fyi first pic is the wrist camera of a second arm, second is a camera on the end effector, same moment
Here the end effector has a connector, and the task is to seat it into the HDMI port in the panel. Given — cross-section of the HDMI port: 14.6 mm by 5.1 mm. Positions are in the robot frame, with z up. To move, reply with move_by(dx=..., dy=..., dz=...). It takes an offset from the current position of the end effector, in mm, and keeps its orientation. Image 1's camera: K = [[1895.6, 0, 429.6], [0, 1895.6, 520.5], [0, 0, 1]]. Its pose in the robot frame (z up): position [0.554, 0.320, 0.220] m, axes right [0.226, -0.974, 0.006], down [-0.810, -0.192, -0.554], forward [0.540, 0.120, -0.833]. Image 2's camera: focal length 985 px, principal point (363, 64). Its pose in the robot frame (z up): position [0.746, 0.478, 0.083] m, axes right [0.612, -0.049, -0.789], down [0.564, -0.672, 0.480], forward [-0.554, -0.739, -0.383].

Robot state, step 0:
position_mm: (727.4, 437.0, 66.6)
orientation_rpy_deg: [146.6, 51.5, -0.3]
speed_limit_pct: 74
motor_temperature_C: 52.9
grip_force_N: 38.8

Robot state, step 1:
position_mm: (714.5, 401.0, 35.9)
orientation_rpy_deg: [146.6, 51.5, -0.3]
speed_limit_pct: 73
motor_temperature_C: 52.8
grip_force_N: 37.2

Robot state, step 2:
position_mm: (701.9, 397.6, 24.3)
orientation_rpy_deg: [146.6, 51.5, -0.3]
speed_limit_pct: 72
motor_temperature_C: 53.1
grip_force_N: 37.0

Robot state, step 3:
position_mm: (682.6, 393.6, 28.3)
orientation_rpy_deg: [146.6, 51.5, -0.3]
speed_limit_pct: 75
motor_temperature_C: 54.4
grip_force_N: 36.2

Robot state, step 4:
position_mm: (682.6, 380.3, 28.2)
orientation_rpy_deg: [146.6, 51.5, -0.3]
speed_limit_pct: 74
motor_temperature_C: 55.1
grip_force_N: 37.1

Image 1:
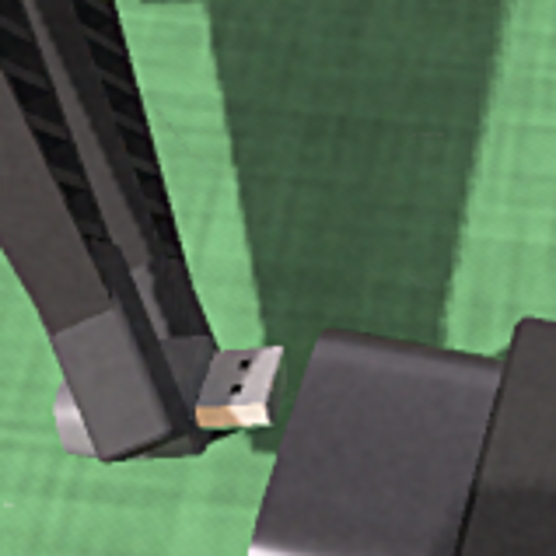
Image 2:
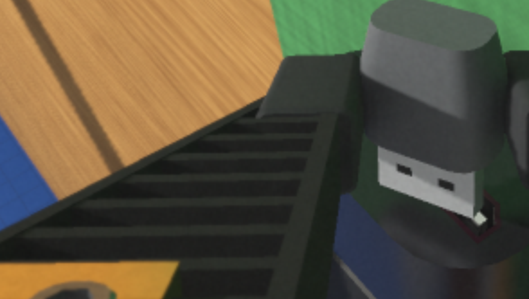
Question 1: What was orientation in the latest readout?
[146.6, 51.5, -0.3]
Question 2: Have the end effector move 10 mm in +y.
move_by(dx=0.0, dy=10.0, dz=0.0)
